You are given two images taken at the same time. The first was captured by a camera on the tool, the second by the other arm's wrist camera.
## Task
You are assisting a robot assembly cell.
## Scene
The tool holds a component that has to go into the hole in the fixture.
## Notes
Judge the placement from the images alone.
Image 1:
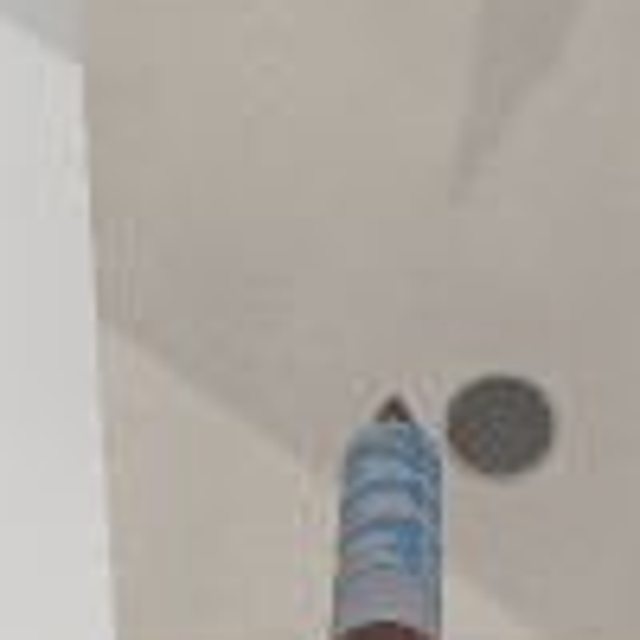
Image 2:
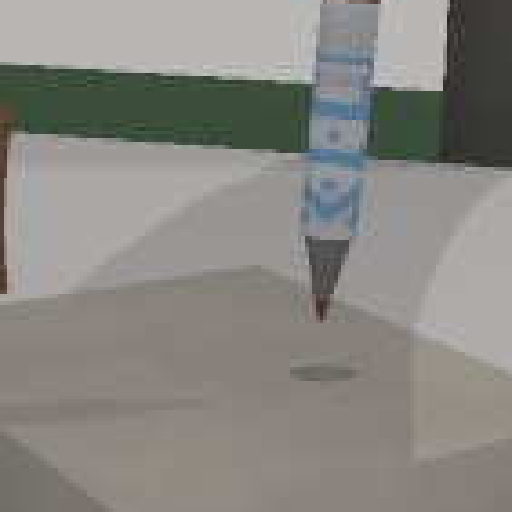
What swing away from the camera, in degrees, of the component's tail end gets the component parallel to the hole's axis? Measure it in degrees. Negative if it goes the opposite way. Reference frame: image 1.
-5
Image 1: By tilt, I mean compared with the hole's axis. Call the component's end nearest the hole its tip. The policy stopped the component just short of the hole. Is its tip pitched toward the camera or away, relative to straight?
Its tip is pitched toward the camera.
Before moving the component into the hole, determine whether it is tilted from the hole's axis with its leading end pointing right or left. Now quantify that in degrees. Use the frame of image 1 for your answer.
Left, 1 deg
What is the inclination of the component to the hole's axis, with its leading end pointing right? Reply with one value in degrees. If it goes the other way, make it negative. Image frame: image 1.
-1
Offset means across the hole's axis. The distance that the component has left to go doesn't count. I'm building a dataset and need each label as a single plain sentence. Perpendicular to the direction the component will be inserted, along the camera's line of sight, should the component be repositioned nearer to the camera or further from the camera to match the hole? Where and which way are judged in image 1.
It should be repositioned further from the camera.
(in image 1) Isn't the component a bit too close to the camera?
Yes
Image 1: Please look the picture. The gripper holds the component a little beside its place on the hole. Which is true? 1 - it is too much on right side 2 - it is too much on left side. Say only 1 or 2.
2
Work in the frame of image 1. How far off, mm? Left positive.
8.7 mm
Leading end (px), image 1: (394, 399)
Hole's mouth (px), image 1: (500, 429)
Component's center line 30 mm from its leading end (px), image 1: (387, 584)
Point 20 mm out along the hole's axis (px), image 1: (501, 521)
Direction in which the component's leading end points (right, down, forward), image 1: [0.07, -0.48, 0.87]
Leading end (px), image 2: (320, 320)
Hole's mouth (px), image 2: (321, 370)
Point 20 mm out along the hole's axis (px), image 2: (326, 231)
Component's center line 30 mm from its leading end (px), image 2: (342, 91)
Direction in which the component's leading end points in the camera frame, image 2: [-0.09, 0.96, 0.26]
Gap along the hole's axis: 10.5 mm
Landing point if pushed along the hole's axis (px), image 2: (318, 396)
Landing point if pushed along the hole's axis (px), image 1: (399, 355)
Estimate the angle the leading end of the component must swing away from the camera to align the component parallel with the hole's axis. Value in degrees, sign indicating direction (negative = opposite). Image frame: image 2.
+4
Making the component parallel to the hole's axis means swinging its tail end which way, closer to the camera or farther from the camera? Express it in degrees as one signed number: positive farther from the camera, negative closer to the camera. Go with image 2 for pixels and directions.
-4
